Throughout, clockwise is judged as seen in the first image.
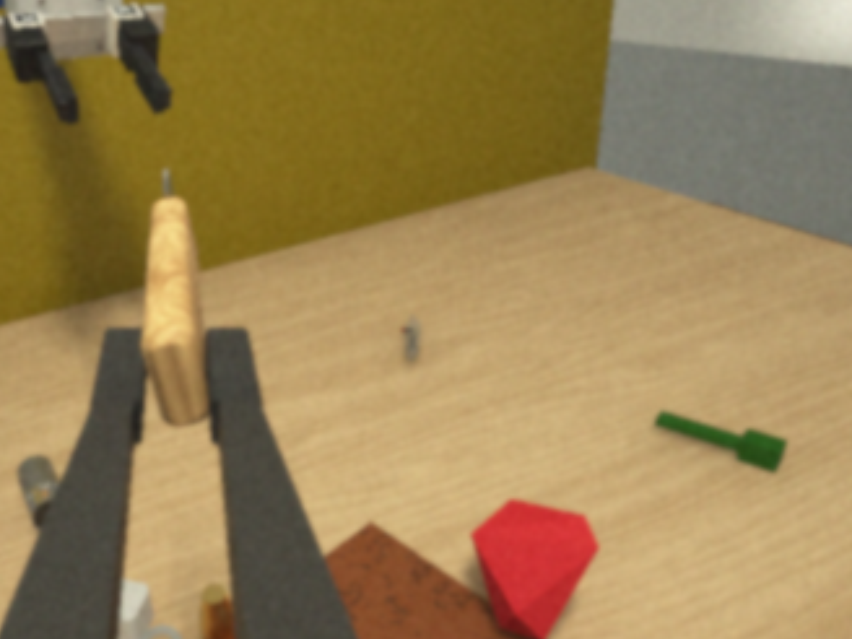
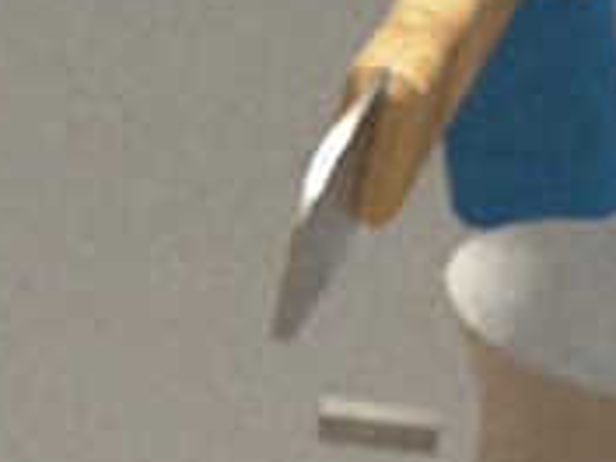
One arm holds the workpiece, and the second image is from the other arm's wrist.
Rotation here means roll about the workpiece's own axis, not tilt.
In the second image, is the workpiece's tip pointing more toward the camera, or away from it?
Toward
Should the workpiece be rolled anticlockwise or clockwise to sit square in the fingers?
Clockwise
